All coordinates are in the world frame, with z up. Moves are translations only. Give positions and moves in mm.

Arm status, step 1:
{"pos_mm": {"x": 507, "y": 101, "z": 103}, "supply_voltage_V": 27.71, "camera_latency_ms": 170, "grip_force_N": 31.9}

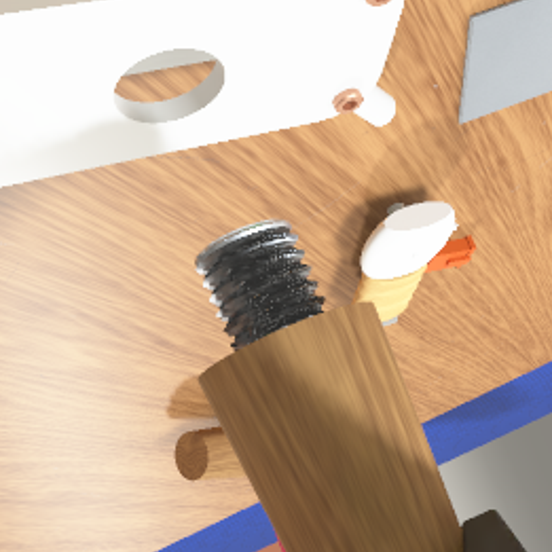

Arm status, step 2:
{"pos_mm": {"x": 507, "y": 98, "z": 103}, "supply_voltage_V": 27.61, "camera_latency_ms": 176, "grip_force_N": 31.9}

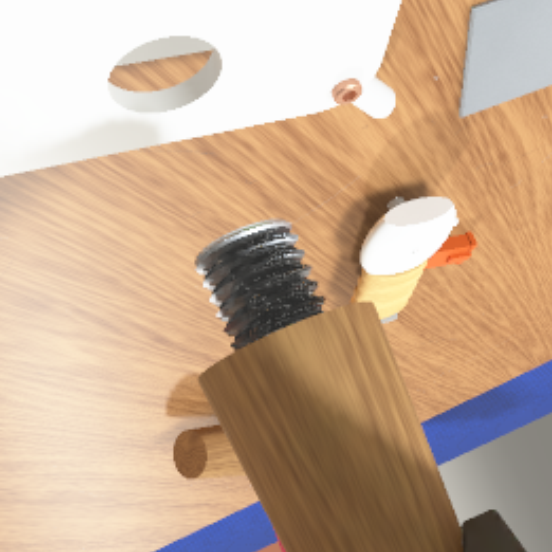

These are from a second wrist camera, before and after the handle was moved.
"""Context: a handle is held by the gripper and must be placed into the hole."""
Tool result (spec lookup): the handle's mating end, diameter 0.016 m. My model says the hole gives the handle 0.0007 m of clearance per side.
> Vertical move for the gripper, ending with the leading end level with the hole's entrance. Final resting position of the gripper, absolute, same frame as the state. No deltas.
{"x": 507, "y": 98, "z": 77}

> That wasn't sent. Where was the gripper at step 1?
{"x": 507, "y": 101, "z": 103}

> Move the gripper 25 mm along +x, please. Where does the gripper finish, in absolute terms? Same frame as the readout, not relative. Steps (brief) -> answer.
Now at {"x": 507, "y": 98, "z": 103}
Move by {"x": 25, "y": 0, "z": 0}
x: 507 + 25 = 532
y: 98 + 0 = 98
z: 103 + 0 = 103
=> {"x": 532, "y": 98, "z": 103}
